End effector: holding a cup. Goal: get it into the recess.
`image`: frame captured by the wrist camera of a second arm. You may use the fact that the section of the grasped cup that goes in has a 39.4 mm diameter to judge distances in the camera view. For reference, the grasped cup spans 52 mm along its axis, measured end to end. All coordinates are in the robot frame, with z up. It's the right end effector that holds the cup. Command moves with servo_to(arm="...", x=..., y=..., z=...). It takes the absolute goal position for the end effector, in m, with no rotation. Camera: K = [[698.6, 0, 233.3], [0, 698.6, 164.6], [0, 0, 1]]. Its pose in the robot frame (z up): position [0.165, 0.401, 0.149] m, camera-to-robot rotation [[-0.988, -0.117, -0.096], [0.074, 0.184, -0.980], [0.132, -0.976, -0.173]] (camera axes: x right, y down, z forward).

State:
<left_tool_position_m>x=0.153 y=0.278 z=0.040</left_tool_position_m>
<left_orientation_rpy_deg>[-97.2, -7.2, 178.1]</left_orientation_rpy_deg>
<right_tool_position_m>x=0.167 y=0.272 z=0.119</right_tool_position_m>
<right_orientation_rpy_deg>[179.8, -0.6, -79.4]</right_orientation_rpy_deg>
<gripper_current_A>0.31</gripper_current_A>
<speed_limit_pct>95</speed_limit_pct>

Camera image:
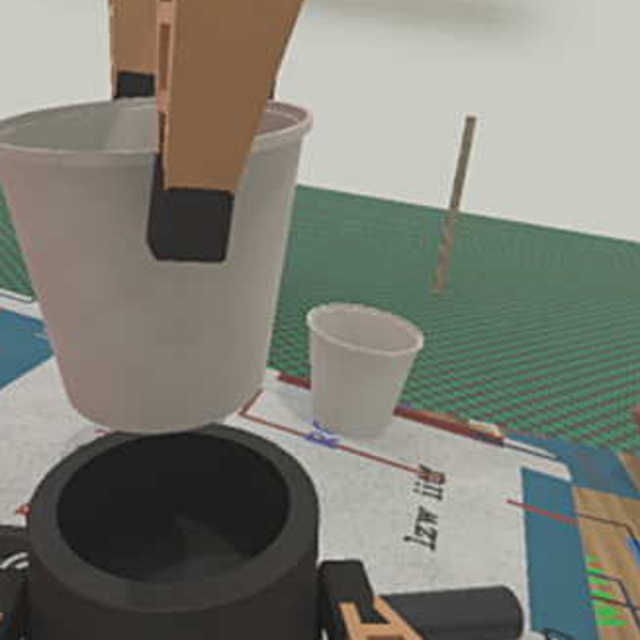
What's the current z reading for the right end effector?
0.119

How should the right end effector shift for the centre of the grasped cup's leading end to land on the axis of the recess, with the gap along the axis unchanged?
servo_to(arm="right", x=0.165, y=0.281, z=0.119)
